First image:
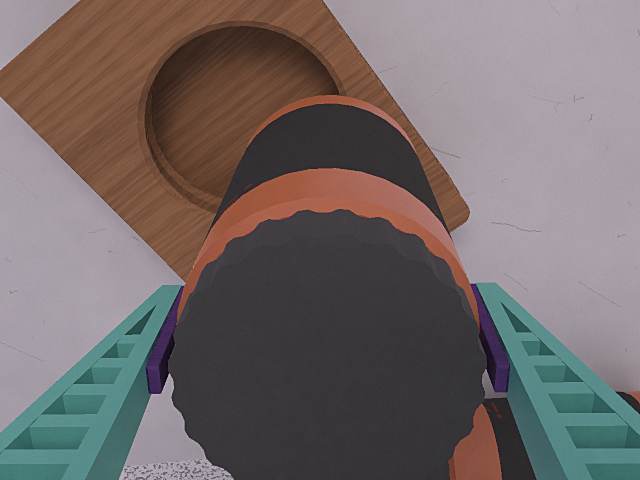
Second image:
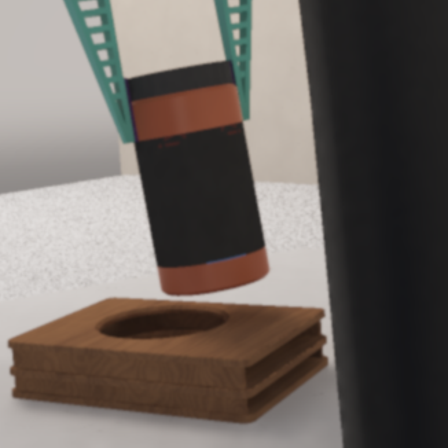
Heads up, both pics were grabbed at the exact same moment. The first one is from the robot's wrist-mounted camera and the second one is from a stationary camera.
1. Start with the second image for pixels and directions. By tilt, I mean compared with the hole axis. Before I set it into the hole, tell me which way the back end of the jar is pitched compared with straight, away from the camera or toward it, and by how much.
Away from the camera by 2.6°

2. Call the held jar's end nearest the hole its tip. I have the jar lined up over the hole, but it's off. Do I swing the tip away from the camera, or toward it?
Away from the camera.

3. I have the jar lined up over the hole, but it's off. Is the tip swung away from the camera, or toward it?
Toward the camera.

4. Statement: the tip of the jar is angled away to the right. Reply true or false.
true

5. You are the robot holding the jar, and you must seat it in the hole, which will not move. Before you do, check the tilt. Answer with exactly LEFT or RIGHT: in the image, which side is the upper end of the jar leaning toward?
LEFT

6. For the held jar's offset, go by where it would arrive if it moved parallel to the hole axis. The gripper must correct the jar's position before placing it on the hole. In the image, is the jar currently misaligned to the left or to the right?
To the right

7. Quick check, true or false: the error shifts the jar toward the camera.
True

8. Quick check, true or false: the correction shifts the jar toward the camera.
False
